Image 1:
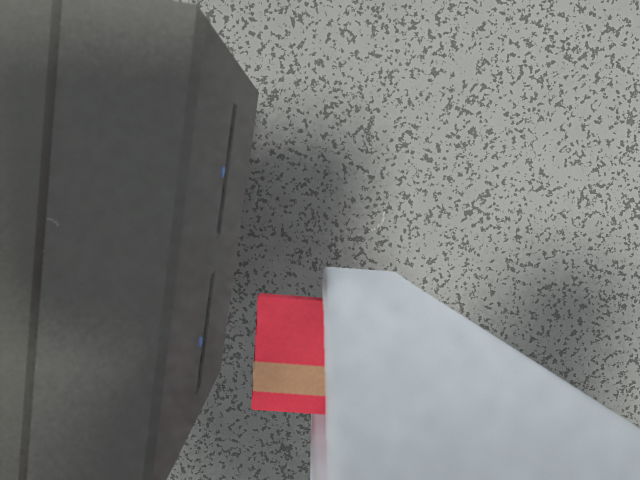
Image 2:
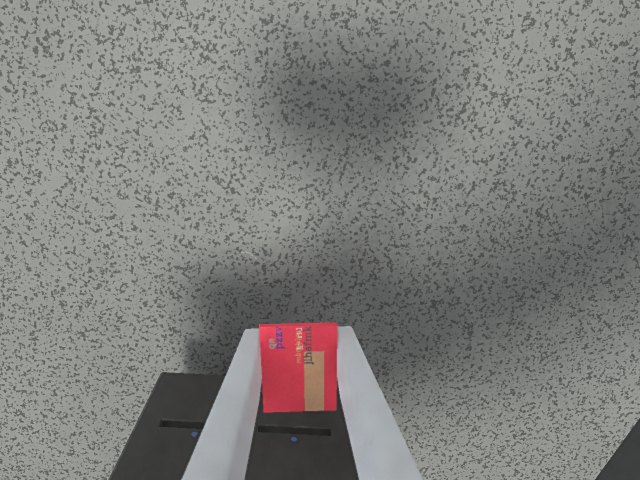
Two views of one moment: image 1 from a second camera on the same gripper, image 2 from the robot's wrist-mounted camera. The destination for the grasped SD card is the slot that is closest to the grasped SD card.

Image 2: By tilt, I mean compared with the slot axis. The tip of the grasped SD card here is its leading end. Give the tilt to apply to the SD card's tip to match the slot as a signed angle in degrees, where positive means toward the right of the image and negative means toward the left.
-5°

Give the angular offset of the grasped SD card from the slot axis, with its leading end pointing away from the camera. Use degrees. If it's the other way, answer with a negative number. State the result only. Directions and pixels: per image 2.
-1

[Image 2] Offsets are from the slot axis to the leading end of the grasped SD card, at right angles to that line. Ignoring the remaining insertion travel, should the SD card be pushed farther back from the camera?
Yes.

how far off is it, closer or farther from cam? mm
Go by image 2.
closer, 2.4 mm

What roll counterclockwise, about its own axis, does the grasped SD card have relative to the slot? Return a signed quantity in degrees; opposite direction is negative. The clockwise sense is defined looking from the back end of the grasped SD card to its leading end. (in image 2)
2
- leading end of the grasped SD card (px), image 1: (254, 351)
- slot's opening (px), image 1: (205, 333)
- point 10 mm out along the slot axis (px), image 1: (253, 340)
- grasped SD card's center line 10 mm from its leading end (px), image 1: (304, 355)
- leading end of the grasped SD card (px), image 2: (300, 409)
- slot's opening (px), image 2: (294, 429)
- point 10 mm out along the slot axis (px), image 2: (296, 406)
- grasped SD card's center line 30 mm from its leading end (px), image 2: (298, 330)
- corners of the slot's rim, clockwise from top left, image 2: (258, 424), (330, 428), (330, 435), (257, 431)
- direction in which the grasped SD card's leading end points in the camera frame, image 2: [0.01, 0.94, 0.33]
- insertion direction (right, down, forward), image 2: [-0.07, 0.94, 0.35]
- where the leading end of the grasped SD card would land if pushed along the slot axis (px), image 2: (298, 435)
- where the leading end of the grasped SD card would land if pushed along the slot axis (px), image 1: (201, 343)
